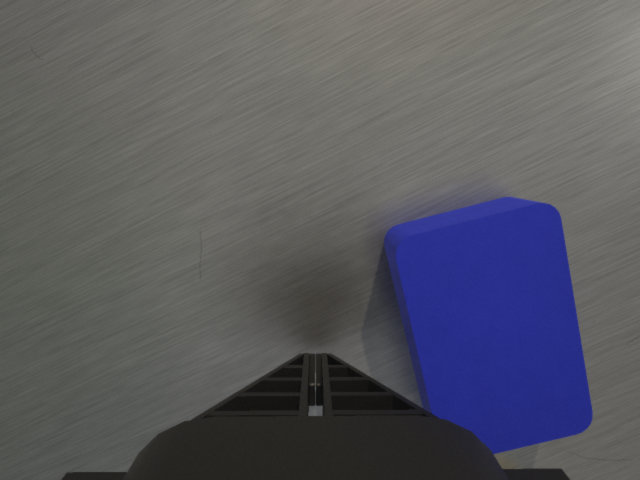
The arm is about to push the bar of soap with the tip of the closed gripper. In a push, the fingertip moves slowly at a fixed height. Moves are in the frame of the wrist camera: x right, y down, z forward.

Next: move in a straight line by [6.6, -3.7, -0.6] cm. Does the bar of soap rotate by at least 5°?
Yes

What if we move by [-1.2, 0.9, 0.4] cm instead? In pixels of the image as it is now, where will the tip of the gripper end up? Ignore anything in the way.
[285, 381]

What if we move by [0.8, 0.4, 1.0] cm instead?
[336, 365]

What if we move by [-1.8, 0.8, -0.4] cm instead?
[267, 387]

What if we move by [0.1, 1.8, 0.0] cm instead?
[316, 409]
